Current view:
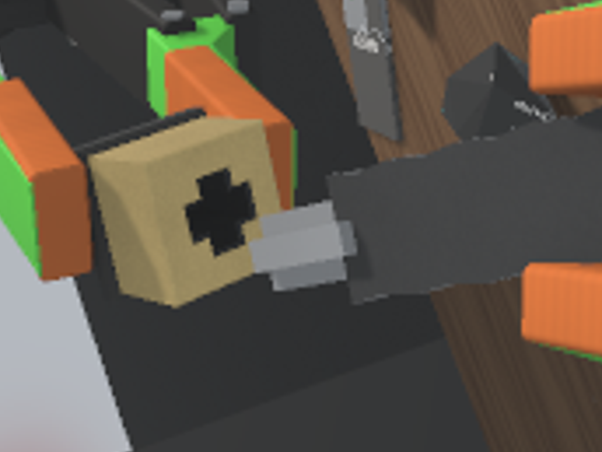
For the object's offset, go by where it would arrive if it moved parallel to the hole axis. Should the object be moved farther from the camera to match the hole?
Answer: No
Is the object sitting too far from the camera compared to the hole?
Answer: Yes
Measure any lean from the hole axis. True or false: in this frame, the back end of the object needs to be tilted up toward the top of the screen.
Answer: False
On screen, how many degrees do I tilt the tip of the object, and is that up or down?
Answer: 15°, up
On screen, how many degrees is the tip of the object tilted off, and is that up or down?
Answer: 15°, down
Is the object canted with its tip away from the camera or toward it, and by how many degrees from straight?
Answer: Tip toward the camera, 3°
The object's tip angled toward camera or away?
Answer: toward
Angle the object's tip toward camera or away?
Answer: away
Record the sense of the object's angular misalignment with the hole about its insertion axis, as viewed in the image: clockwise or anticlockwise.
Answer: clockwise
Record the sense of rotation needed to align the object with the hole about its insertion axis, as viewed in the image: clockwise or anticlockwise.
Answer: anticlockwise
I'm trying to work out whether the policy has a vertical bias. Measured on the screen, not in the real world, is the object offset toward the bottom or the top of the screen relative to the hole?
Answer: Bottom
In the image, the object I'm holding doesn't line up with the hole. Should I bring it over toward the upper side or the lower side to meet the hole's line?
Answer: upper
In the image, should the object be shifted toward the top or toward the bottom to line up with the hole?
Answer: Toward the top
